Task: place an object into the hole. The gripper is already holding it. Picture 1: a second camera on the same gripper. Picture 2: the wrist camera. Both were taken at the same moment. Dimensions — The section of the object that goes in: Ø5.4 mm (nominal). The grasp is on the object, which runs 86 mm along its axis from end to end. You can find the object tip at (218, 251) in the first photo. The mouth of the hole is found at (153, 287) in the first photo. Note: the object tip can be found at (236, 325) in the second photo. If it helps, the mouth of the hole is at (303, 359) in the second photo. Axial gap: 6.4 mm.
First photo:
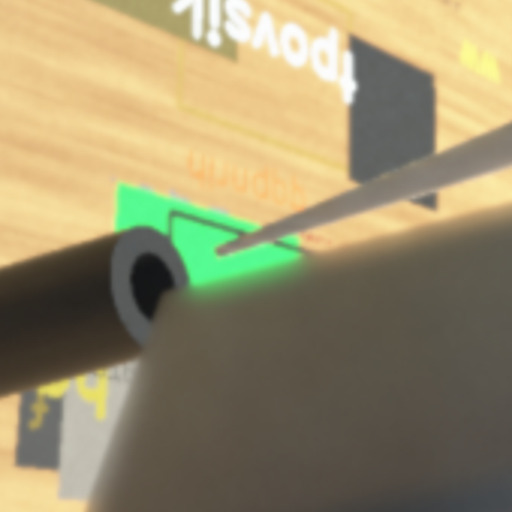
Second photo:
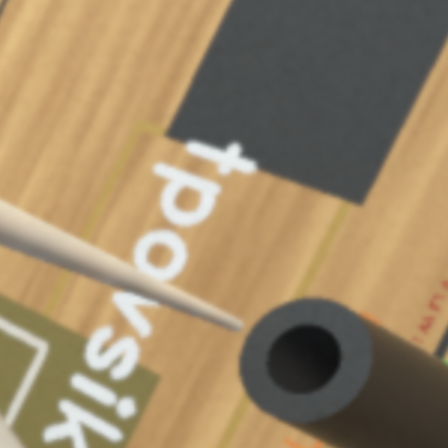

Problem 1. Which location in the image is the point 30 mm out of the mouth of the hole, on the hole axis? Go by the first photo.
(475, 193)
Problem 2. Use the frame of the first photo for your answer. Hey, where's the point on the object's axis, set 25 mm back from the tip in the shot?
(477, 157)
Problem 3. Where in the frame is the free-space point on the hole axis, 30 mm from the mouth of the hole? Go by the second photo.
(49, 222)
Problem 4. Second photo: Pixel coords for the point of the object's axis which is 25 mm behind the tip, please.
(5, 225)
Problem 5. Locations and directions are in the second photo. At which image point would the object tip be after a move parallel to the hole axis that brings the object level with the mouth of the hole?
(287, 352)
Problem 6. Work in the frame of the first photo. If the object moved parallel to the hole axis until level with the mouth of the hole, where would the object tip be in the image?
(152, 271)
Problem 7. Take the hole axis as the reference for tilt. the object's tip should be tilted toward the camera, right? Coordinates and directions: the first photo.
yes
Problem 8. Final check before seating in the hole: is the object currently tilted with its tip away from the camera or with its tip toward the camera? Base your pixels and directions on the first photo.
It is tilted with its tip 3° away from the camera.
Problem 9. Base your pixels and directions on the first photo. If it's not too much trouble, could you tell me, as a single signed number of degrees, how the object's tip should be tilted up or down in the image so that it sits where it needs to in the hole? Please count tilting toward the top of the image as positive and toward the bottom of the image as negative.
+3°
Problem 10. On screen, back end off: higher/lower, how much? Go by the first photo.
Higher, 3°
